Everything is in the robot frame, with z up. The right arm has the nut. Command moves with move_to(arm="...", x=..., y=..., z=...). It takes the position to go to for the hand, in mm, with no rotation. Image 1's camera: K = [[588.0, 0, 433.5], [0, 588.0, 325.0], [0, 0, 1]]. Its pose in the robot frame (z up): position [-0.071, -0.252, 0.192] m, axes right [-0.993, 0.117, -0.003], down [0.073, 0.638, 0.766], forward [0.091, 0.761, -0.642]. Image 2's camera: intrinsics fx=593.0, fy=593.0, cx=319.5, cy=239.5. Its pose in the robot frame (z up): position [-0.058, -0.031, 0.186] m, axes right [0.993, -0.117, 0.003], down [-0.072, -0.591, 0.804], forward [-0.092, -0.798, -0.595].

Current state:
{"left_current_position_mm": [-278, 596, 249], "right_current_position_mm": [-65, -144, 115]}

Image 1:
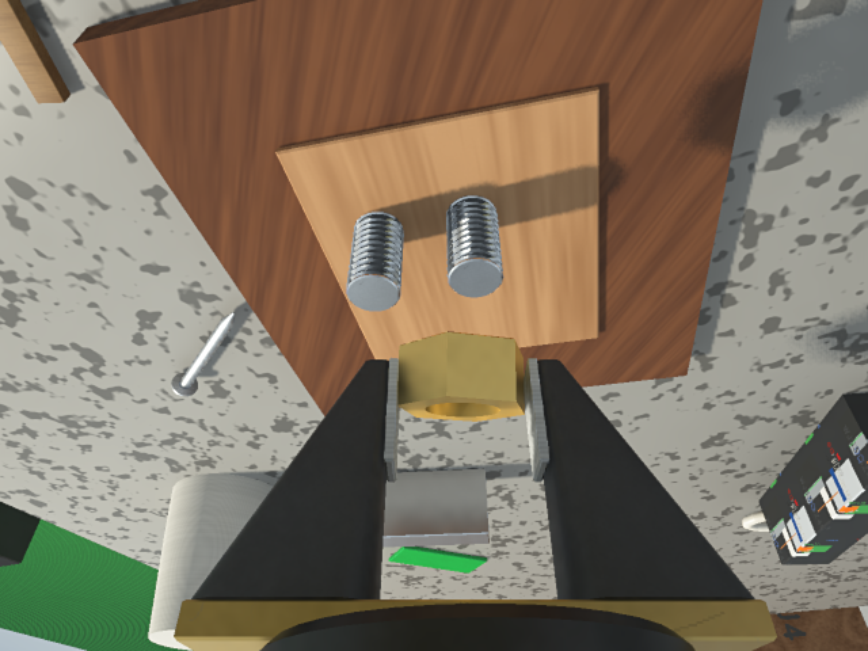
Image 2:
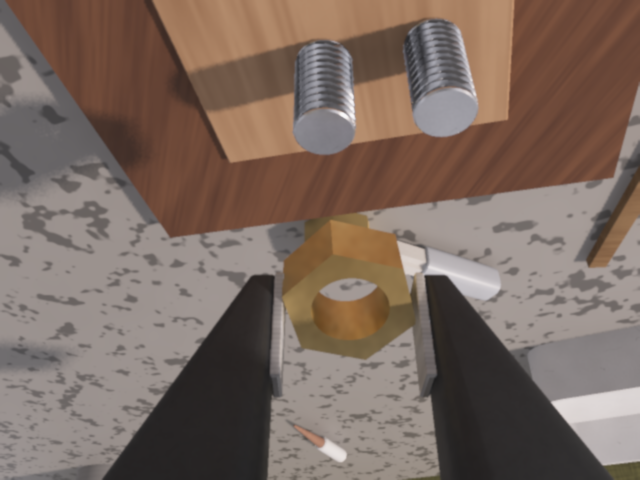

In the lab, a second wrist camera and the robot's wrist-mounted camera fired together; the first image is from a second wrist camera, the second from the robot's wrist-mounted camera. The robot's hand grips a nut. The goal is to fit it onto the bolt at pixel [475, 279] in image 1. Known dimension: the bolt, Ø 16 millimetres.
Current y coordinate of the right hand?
-144 mm

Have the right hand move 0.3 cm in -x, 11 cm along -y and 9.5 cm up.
move_to(arm="right", x=-68, y=-254, z=210)
